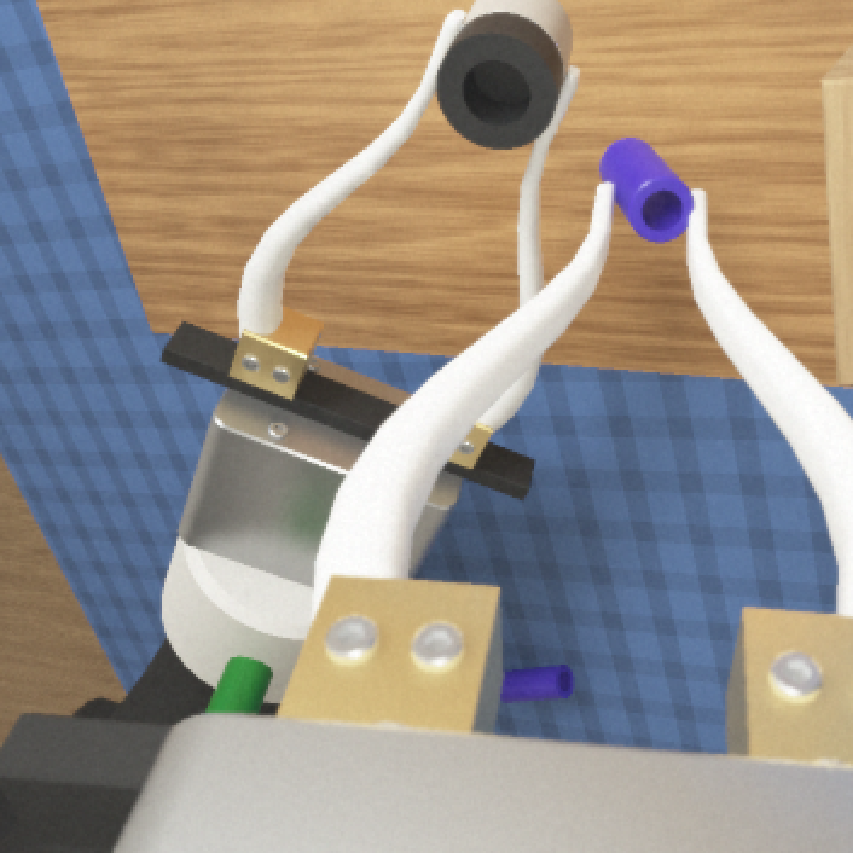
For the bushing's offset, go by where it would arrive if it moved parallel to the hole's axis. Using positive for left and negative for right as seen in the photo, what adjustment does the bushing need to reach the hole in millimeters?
+28 mm
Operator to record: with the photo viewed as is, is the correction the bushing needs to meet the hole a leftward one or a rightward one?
Leftward
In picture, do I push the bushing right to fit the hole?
No
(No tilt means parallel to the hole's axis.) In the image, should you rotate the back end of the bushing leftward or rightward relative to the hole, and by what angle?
Leftward, 11°
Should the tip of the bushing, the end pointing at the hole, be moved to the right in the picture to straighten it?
Yes
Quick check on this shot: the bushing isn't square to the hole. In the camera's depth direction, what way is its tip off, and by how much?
Away from the camera, 14°
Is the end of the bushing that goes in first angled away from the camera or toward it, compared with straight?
away
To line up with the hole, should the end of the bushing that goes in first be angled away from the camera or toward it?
toward
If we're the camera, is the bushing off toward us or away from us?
away from us
